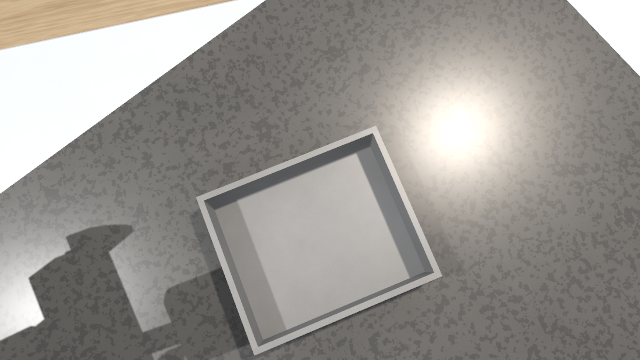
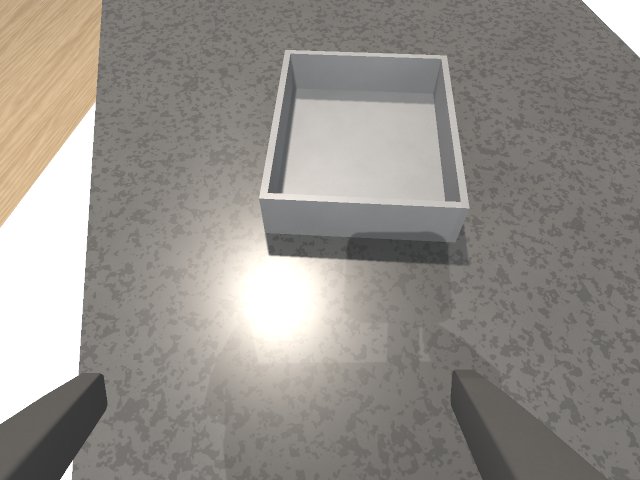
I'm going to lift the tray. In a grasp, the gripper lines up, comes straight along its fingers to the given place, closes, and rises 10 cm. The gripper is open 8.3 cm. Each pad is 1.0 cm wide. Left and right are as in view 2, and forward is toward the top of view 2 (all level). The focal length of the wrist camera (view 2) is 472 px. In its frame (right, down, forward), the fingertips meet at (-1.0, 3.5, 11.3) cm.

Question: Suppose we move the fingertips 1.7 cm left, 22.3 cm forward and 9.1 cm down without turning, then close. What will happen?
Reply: It's held firmly, and lifts cleanly.
